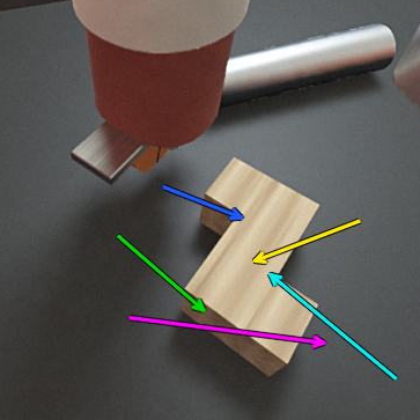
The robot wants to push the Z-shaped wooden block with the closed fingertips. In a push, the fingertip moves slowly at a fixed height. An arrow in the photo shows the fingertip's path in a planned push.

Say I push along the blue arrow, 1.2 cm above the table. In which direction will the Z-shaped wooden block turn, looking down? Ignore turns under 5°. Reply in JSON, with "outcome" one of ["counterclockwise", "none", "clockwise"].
{"outcome": "clockwise"}
